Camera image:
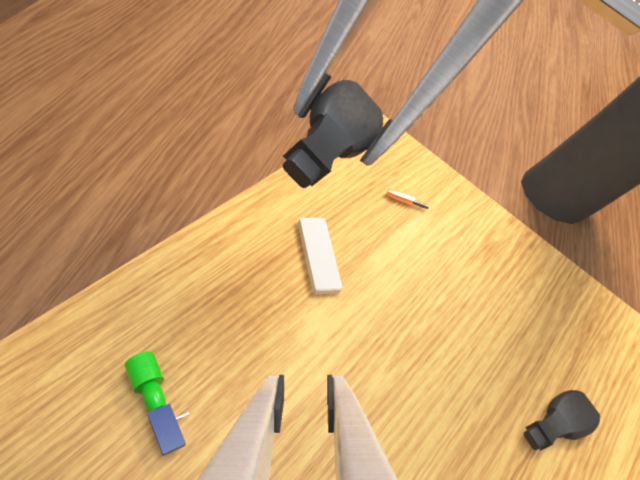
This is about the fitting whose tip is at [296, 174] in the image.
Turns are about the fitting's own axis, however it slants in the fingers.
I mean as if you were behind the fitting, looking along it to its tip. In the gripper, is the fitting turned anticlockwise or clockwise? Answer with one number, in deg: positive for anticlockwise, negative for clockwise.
15.0
